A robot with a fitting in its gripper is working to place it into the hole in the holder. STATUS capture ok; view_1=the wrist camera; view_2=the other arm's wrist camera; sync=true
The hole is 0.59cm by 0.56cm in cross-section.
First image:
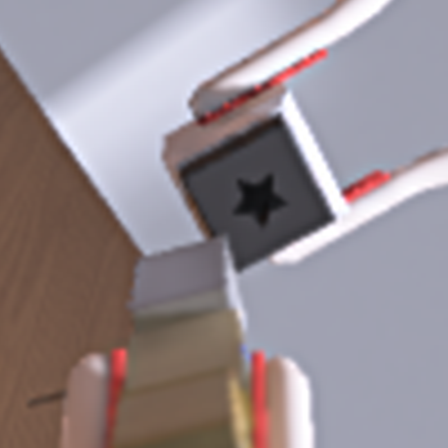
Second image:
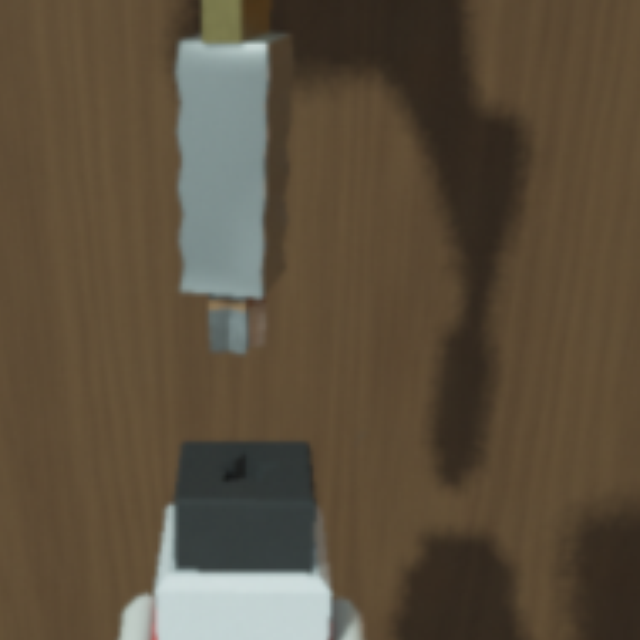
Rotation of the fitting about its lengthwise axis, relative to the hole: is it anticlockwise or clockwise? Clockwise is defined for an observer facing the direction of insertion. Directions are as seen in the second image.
clockwise
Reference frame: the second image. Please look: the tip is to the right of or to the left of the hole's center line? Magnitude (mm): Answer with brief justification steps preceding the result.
Tip at (234, 345), hole at (245, 468)
Gap along the axis ≈ 7.6 mm
Pushed straight in, it lands at (233, 427)
Its miss has a component of 12.5 px to the left
Scale that way ≈ 11.47 px/mm
Offset = 12.5 / 11.47 = 1.1 mm
Final answer: 1.1 mm left
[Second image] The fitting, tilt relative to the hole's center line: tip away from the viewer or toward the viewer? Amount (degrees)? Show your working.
If it were straight, the fitting would be seen about 71° from end-on
It's seen about 71° from end-on
Its tail end leans 71 - 71 = 0°
Final answer: 0°
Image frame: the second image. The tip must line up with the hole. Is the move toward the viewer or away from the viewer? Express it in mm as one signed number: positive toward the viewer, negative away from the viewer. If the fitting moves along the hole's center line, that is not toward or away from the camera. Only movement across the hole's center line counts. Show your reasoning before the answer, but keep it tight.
Tip at (234, 345), hole at (245, 468)
Gap along the axis ≈ 7.6 mm
Pushed straight in, it lands at (233, 427)
Its miss has a component of 40.9 px away from the viewer
Scale that way ≈ 4.87 px/mm
Offset = 40.9 / 4.87 = 8.4 mm
Final answer: 8.4
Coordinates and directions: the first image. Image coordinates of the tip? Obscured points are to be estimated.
(189, 268)
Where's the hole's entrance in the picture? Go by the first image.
(258, 200)
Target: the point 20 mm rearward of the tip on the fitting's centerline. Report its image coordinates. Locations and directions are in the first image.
(188, 327)
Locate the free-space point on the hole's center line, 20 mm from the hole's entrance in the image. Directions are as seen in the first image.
(268, 246)
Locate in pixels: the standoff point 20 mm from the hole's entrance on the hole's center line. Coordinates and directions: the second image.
(249, 216)
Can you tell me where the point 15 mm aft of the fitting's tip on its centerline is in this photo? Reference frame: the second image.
(235, 155)
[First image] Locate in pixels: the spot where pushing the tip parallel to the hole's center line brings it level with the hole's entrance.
(190, 249)
